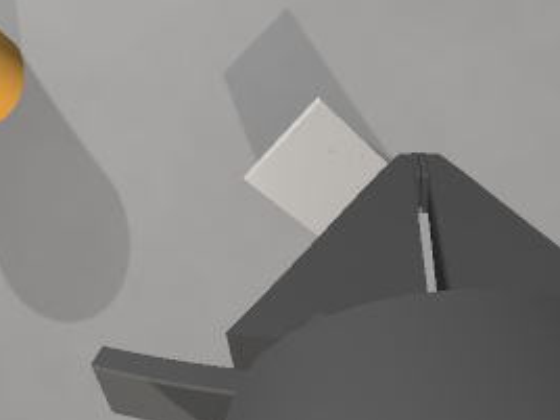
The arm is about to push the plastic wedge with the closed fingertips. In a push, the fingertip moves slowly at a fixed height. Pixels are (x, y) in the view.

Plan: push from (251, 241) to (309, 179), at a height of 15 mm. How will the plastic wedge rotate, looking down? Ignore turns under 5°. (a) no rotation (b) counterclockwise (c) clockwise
a
